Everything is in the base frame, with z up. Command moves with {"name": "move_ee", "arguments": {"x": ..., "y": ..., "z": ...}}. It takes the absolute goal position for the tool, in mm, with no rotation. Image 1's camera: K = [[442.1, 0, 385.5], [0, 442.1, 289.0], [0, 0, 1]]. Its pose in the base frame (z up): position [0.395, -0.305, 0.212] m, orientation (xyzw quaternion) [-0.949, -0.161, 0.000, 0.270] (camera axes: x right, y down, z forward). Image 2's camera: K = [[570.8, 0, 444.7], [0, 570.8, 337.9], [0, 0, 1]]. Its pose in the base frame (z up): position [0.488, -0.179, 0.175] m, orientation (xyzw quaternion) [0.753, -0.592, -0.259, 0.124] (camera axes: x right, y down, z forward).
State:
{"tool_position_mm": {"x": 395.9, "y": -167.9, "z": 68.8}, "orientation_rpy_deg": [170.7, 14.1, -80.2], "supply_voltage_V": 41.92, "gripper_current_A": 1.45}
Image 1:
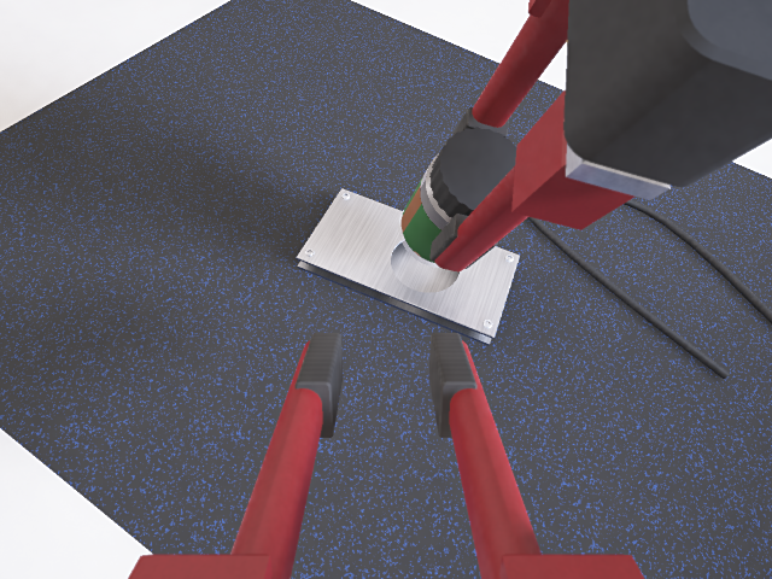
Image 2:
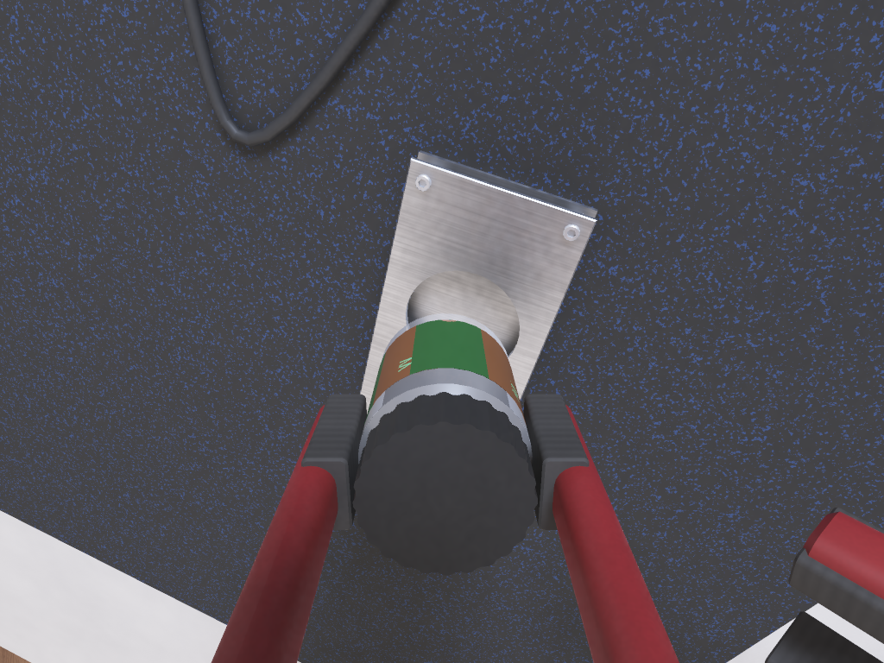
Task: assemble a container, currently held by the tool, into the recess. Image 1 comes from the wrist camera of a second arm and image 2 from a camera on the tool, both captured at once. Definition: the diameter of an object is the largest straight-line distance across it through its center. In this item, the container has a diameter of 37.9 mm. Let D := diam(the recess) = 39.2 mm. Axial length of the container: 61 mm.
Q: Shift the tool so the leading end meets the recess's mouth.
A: {"name": "move_ee", "arguments": {"x": 395.8, "y": -166.3, "z": 40.1}}

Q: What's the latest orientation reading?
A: [170.7, 14.1, -80.2]
